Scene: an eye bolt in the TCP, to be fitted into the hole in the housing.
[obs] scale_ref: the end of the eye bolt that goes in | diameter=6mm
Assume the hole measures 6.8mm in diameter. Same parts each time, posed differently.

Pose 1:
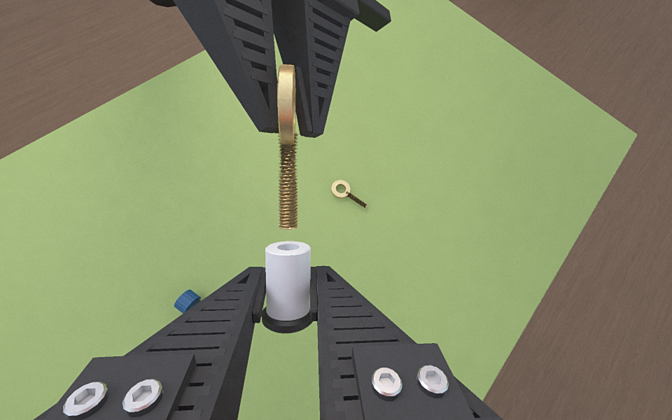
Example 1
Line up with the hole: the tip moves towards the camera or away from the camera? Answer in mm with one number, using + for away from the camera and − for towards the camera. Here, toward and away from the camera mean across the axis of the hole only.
0
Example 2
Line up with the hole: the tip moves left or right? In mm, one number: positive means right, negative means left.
0
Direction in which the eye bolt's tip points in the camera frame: [-0.03, 0.99, 0.17]

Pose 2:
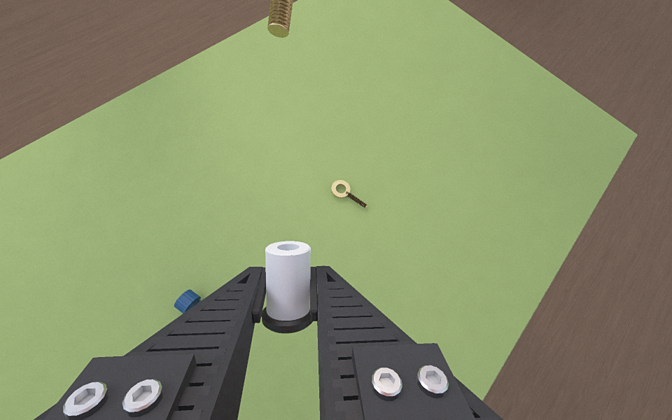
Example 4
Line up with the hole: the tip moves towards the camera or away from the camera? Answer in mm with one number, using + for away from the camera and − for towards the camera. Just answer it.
-2
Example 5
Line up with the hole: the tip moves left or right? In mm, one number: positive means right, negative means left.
3
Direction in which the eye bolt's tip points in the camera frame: [-0.13, 0.99, 0.01]

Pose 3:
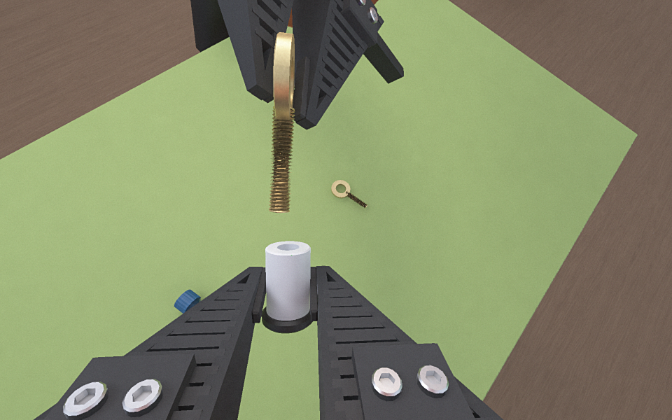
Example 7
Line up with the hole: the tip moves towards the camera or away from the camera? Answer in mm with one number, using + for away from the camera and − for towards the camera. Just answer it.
6
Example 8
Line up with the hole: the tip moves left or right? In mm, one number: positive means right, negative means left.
3
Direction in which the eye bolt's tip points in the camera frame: [-0.07, 0.99, 0.13]

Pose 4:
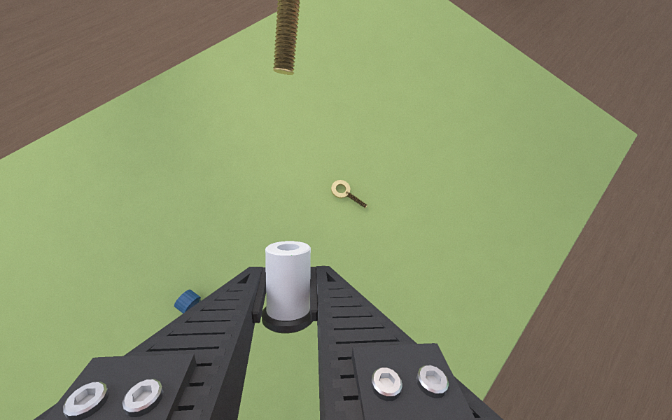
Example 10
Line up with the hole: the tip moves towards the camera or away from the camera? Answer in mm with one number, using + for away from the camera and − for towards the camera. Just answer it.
-2
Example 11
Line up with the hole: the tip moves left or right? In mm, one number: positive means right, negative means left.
1
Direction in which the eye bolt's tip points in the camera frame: [-0.13, 0.96, 0.26]

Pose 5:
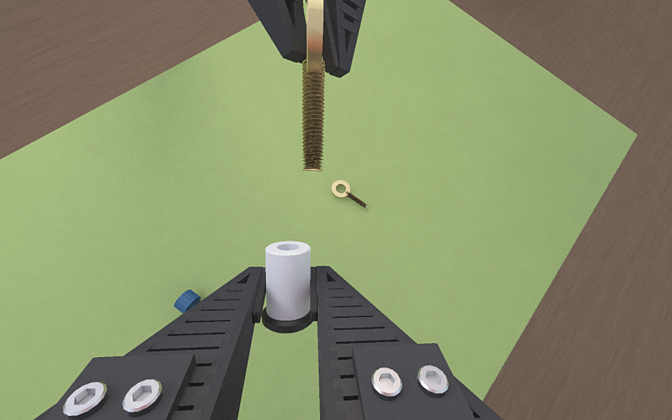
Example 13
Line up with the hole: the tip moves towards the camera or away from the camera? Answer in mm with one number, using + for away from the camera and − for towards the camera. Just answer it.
7
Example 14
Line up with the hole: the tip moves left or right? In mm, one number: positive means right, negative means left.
-7
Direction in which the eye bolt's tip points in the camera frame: [-0.02, 0.99, 0.12]

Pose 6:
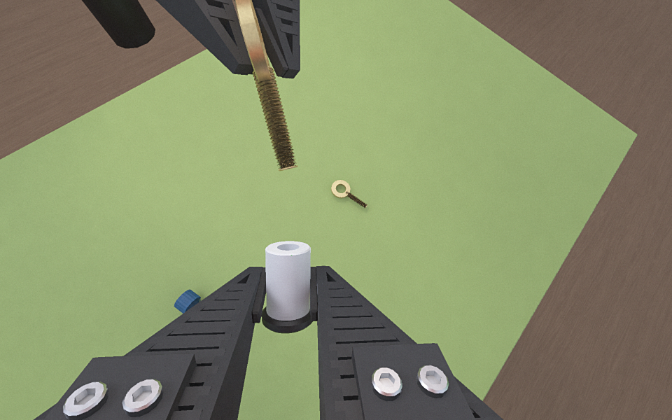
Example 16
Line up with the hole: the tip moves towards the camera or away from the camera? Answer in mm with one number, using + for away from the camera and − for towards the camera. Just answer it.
0
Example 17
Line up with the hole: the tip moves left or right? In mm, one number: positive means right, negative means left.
0
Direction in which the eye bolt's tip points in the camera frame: [0.23, 0.96, 0.15]

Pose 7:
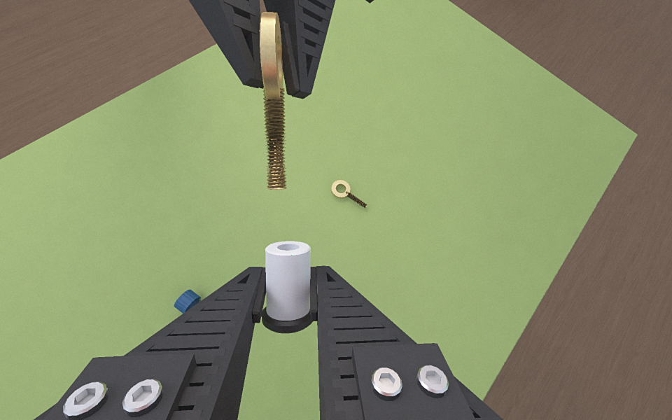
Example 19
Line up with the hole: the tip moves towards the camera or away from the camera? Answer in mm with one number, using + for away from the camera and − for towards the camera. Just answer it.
0
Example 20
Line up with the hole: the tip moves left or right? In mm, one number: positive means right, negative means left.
3
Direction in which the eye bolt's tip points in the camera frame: [-0.01, 0.98, 0.19]

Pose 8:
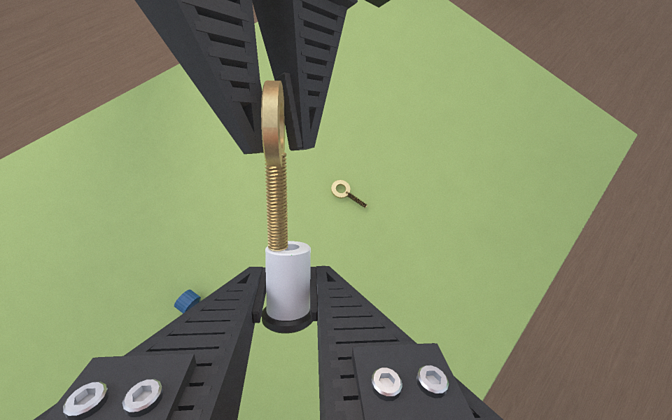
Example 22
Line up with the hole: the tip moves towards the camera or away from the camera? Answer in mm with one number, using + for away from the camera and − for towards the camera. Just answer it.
2
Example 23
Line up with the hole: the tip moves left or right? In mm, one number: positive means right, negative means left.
3
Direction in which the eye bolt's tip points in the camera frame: [-0.04, 0.95, 0.32]
